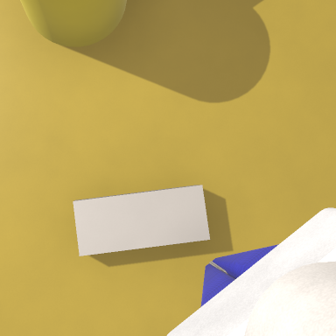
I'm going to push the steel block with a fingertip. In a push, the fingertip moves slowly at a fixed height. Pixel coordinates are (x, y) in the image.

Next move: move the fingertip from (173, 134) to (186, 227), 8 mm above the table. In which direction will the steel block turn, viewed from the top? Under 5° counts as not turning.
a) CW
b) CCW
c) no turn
a
